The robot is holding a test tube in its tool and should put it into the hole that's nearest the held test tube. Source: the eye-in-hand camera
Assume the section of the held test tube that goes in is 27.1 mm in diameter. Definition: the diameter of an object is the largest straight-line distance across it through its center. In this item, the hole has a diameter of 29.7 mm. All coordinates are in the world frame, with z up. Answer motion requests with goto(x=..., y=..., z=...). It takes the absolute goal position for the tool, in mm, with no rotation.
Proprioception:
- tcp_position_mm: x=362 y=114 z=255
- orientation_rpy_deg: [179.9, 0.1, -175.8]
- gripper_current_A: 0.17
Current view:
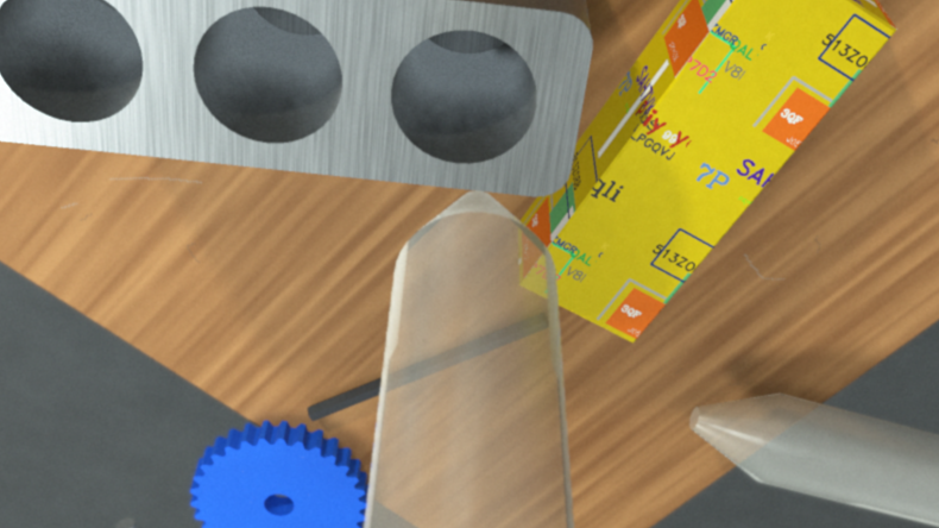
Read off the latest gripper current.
0.17 A
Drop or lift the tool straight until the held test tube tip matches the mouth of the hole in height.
goto(x=362, y=114, z=219)
